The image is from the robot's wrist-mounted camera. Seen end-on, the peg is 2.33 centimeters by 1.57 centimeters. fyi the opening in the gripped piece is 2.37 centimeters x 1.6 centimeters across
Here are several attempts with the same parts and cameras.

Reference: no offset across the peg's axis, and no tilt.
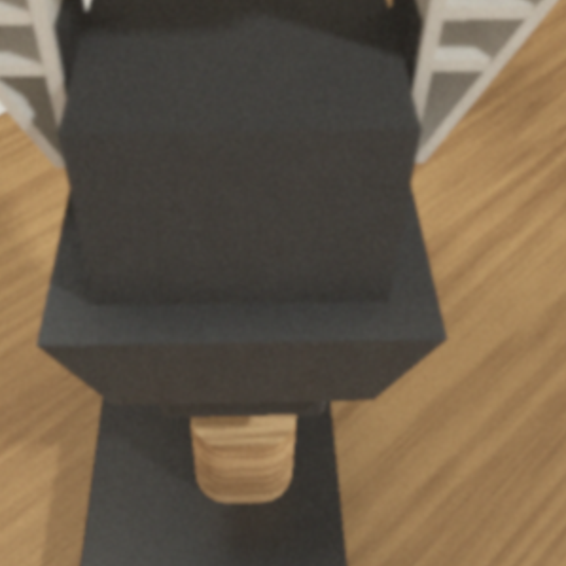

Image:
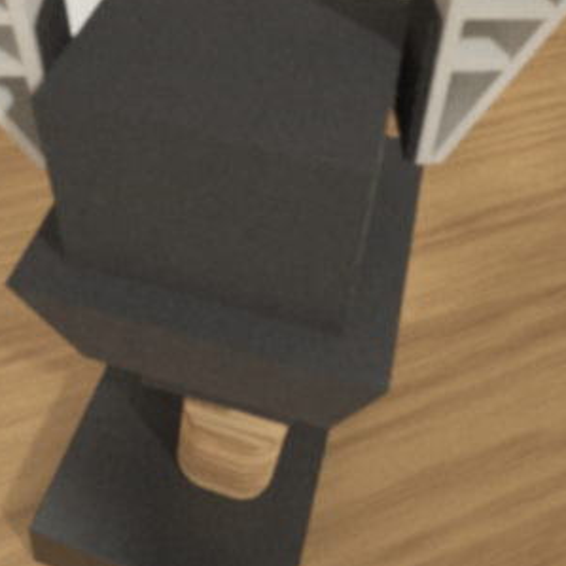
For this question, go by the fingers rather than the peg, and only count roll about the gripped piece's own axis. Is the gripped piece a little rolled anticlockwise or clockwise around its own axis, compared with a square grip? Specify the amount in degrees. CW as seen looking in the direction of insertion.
Clockwise, 17 degrees
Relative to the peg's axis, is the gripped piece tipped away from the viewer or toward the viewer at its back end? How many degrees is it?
Toward, 1 degree
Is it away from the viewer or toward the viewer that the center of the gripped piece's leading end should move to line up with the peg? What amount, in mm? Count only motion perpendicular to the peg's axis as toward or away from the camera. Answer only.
Toward, 1.1 mm
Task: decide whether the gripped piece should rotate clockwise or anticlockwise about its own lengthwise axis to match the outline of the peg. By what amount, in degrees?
Clockwise, 1 degree
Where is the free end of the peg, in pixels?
(237, 403)
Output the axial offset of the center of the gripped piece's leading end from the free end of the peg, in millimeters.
19.2 mm

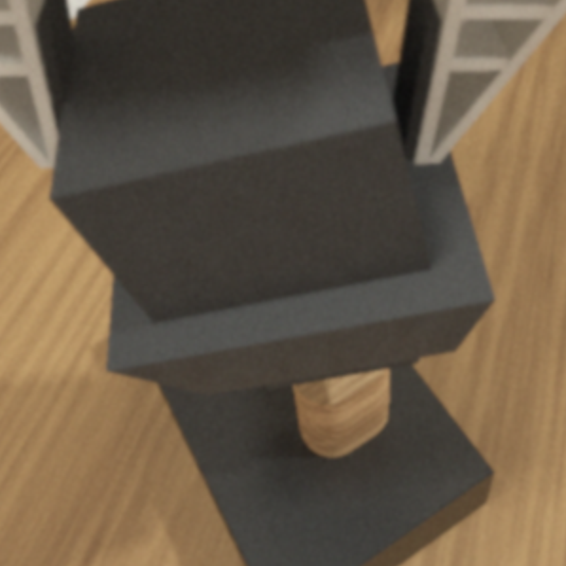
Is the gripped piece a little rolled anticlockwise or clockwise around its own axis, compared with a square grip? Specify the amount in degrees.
Anticlockwise, 2 degrees
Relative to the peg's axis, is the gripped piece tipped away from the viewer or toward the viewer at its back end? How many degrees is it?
Toward, 4 degrees
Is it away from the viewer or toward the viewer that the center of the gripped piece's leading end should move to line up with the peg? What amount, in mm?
Away, 2.0 mm
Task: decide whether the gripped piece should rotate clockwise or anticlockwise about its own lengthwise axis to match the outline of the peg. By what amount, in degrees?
Anticlockwise, 26 degrees
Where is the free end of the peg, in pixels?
(340, 361)
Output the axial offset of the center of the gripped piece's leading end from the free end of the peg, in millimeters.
21.7 mm
